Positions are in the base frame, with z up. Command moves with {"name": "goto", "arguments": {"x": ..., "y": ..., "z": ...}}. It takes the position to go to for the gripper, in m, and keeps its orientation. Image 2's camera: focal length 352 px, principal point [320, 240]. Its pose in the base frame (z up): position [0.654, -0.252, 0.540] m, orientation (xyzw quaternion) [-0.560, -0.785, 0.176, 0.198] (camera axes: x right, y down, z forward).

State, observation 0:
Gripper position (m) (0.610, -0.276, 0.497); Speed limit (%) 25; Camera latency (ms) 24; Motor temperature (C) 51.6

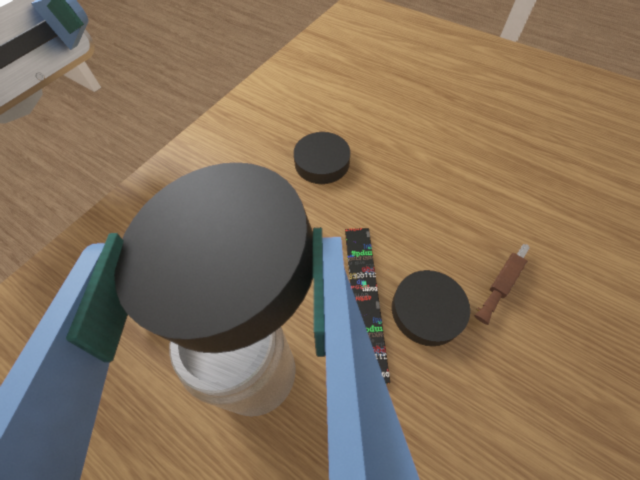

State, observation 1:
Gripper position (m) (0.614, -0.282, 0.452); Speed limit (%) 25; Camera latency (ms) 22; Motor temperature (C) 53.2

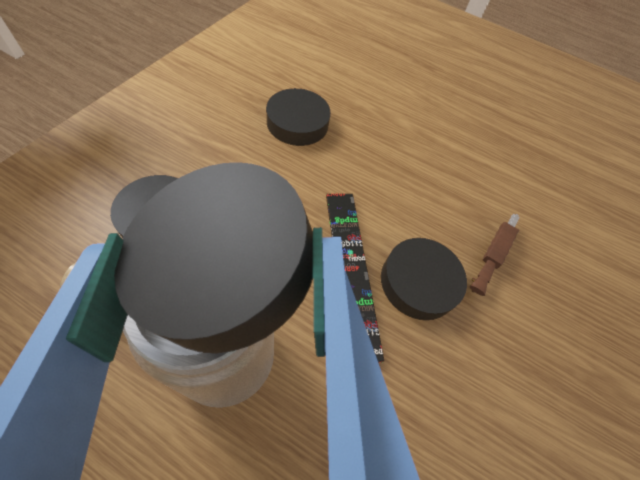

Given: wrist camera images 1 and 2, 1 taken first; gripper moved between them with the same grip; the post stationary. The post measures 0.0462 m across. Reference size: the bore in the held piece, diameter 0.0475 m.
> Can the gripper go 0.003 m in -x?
{"name": "goto", "arguments": {"x": 0.611, "y": -0.282, "z": 0.452}}
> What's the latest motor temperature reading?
53.2 C
